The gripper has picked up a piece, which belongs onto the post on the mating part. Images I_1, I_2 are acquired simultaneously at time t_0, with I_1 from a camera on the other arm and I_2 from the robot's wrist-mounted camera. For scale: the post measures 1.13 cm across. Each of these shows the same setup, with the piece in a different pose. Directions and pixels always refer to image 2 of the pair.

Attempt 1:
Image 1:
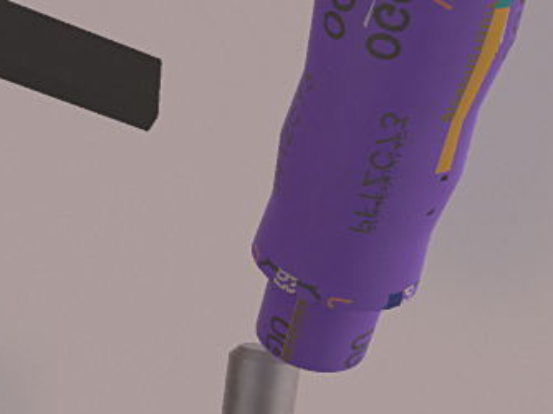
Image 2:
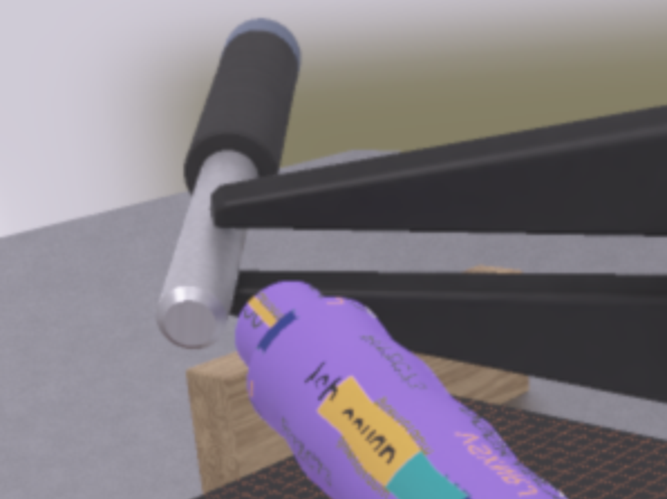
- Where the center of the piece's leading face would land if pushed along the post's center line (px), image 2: (282, 315)
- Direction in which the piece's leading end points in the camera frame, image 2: [-0.44, -0.49, 0.75]

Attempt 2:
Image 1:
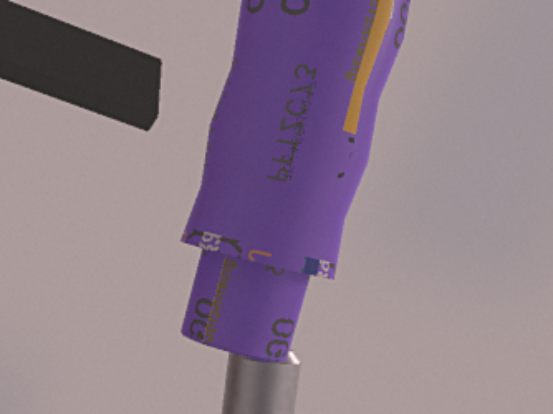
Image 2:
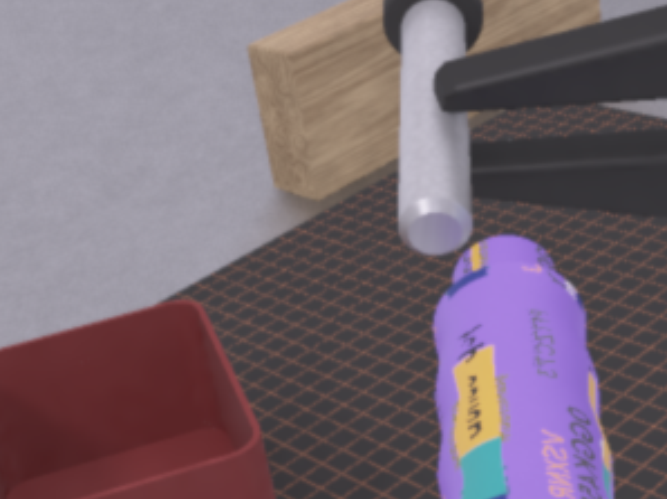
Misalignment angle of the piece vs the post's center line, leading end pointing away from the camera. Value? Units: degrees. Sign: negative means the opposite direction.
8
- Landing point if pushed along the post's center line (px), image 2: (503, 273)
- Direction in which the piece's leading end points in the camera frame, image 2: [0.04, -0.62, 0.78]

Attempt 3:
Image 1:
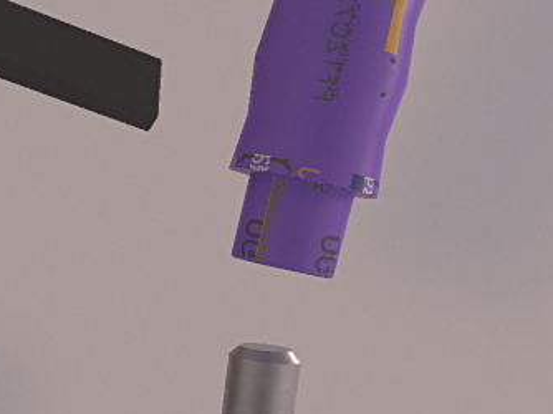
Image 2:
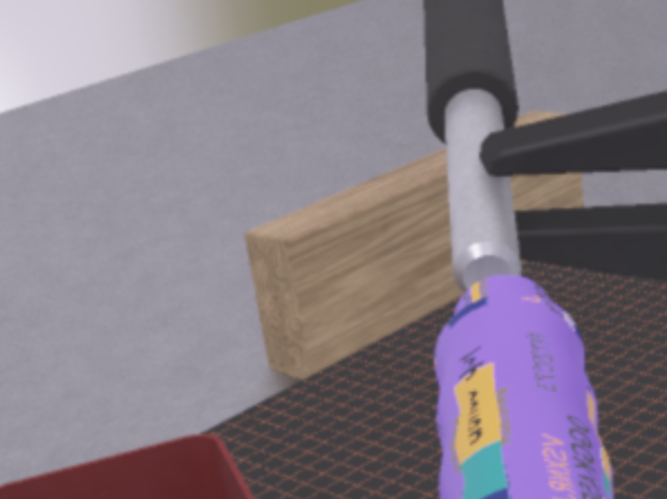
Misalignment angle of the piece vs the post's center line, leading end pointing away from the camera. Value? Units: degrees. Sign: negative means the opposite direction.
7
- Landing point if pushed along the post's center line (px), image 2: (499, 275)
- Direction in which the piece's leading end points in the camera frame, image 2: [0.04, -0.53, 0.85]

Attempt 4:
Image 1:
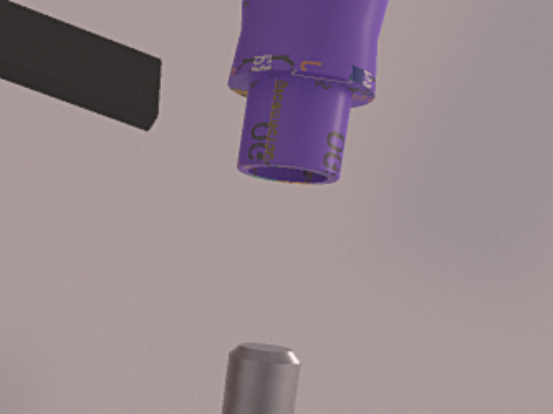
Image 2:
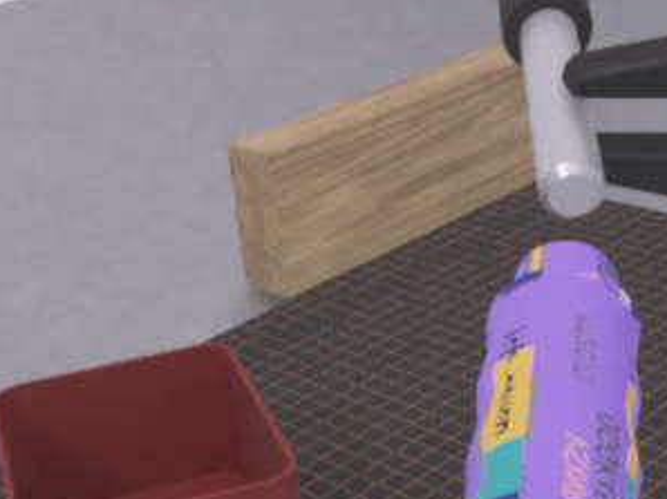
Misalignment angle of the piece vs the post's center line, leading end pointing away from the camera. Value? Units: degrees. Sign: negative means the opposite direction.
5
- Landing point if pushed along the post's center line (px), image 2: (553, 190)
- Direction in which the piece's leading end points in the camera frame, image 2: [0.17, -0.61, 0.77]
